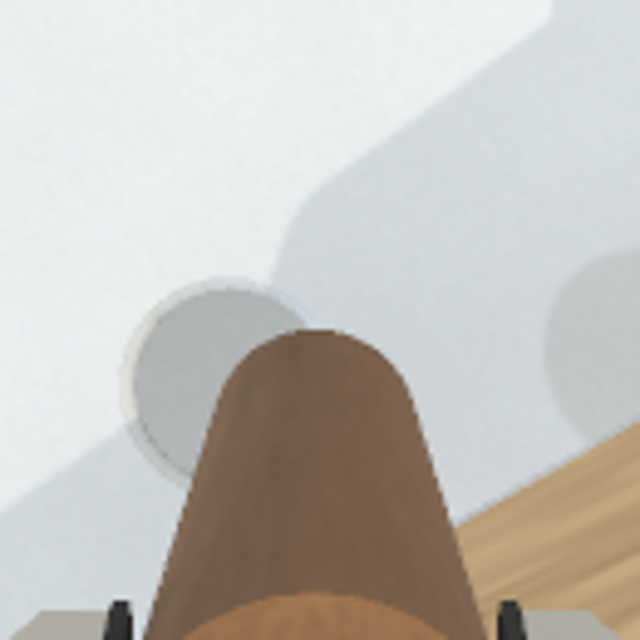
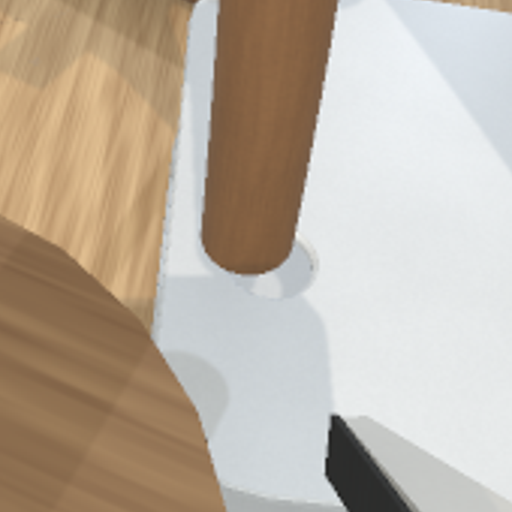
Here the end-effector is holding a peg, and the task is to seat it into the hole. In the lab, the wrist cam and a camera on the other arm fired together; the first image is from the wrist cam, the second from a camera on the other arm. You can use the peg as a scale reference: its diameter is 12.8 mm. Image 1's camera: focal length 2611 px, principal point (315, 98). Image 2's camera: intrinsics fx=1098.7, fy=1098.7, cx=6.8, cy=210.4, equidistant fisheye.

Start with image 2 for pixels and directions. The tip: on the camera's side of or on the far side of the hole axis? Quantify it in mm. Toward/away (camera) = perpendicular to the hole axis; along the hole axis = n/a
6 mm to the camera's side
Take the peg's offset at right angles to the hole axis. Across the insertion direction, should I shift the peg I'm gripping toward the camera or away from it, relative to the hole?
I should shift it away from the camera.
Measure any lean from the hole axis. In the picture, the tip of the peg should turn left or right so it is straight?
left
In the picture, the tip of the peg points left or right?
right
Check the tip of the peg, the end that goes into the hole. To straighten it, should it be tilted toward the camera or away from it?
Toward the camera
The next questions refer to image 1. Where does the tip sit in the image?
(315, 431)
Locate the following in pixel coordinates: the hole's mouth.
(228, 388)
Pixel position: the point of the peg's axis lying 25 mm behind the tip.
(315, 494)
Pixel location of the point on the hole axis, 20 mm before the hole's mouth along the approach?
(182, 423)
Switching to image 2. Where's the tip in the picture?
(247, 236)
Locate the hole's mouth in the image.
(270, 259)
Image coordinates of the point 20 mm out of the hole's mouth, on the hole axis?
(294, 164)
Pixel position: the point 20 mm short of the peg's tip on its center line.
(260, 140)
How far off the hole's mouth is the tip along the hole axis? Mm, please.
10 mm
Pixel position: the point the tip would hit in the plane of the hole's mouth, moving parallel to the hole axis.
(236, 281)
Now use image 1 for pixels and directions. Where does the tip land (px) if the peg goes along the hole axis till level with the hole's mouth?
(330, 413)
